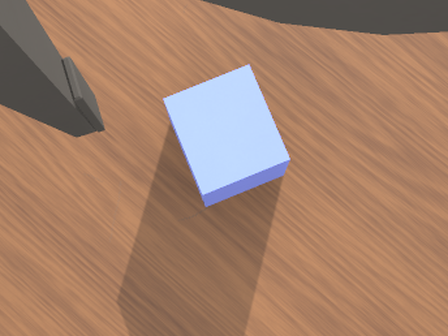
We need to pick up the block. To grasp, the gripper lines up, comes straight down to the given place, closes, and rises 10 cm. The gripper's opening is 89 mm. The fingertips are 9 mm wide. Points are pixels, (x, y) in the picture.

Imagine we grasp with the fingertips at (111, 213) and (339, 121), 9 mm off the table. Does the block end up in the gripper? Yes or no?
Yes
